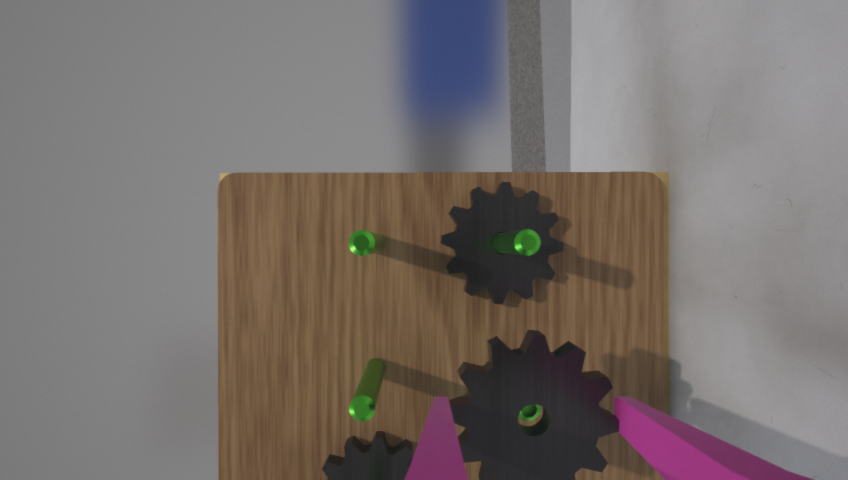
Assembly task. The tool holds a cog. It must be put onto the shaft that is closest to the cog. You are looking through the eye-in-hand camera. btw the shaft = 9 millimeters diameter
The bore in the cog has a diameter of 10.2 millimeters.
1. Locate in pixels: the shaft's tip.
(528, 409)
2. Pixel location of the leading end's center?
(527, 410)
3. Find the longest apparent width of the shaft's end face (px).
16
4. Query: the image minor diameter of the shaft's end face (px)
16
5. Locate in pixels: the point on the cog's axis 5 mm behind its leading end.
(530, 415)
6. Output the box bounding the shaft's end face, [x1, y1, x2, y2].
[520, 401, 536, 417]
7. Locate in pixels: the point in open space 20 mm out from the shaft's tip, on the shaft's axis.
(543, 430)
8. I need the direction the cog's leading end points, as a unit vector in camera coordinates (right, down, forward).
[0.00, 0.00, 1.00]
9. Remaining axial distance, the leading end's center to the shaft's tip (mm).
2.3 mm
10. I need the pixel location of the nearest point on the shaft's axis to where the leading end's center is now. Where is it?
(530, 411)
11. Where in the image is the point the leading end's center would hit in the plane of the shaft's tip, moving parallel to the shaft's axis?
(526, 408)
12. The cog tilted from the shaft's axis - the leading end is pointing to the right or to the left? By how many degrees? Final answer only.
0°
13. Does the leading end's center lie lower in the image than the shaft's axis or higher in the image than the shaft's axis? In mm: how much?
0.3 mm higher
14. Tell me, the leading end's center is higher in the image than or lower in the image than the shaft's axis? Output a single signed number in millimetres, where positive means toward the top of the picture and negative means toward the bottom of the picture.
+0.3
